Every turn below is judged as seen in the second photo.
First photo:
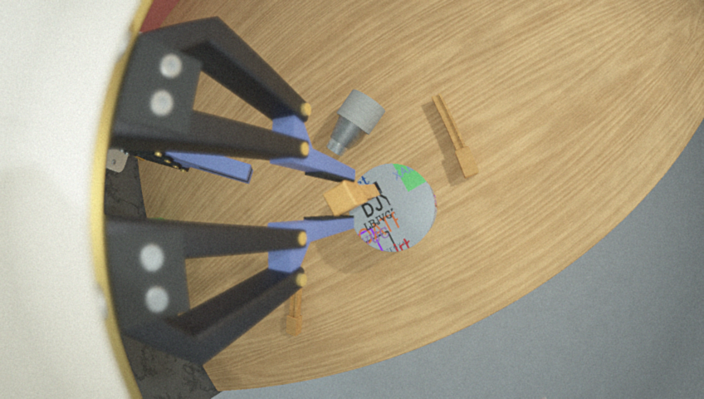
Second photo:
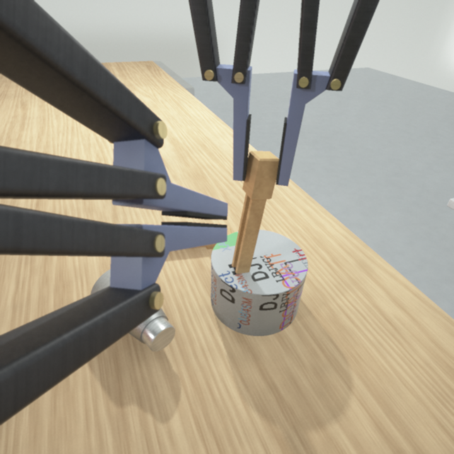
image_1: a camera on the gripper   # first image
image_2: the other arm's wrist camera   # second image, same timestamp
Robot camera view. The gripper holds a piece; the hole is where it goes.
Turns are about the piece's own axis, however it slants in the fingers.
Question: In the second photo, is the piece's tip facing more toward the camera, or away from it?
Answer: Away

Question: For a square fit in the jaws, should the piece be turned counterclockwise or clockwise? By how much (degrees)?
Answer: 30 degrees clockwise

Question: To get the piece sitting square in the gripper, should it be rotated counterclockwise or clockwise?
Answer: Clockwise
